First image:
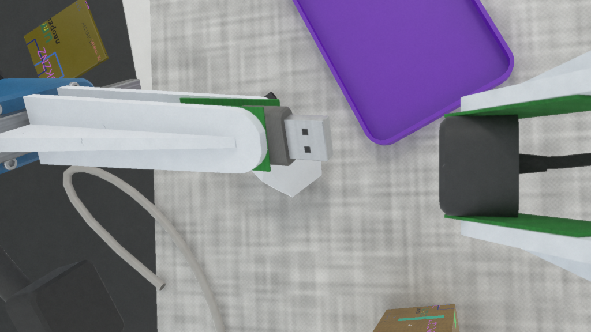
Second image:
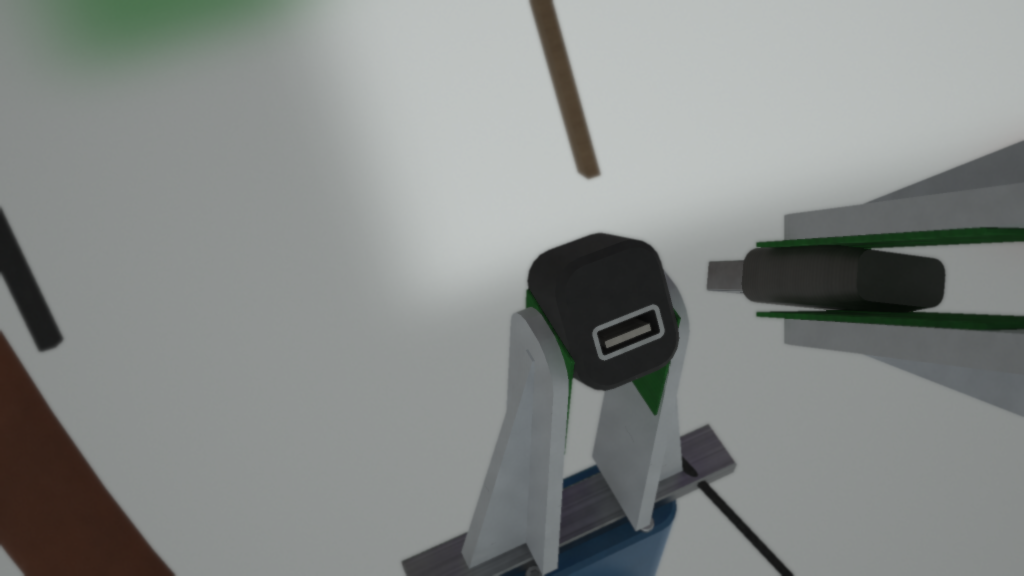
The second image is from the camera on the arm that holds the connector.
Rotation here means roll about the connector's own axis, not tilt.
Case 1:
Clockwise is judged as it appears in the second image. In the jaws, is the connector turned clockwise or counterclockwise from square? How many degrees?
Clockwise, 6 deg
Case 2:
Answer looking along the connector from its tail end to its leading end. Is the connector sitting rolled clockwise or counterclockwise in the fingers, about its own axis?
Clockwise
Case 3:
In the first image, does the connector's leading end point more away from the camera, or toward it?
Toward
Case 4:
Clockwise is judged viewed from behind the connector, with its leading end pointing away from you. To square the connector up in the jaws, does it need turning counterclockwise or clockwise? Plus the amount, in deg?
Counterclockwise, 6 deg
